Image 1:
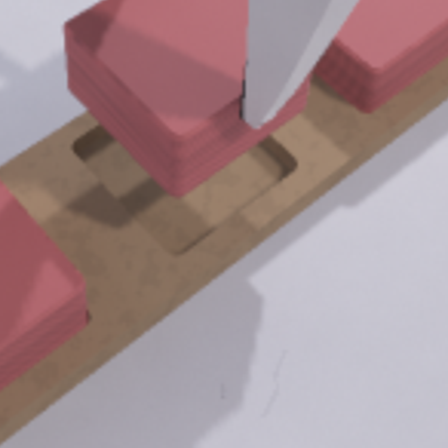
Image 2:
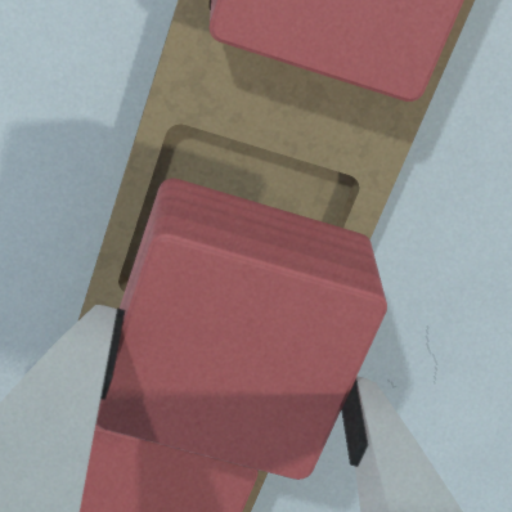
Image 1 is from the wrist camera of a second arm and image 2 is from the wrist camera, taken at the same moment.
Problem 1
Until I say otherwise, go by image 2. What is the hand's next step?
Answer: It's lined up and straight, so push it straight in.
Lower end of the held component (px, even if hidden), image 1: (186,97)
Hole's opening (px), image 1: (184,154)
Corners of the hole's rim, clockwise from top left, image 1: (66,145), (193,62), (302,164), (174,260)
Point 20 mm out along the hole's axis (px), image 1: (186,108)
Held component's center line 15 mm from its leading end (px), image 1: (188,58)
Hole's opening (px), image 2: (236,236)
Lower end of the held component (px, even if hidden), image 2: (235,295)
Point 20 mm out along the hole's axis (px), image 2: (236,283)
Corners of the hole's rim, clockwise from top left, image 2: (170,120), (364,179), (295,341), (114,290)
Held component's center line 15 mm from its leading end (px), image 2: (236,338)
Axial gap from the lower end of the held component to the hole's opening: 24.6 mm
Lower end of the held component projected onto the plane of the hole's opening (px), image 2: (235,237)
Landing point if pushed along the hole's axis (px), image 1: (183,155)
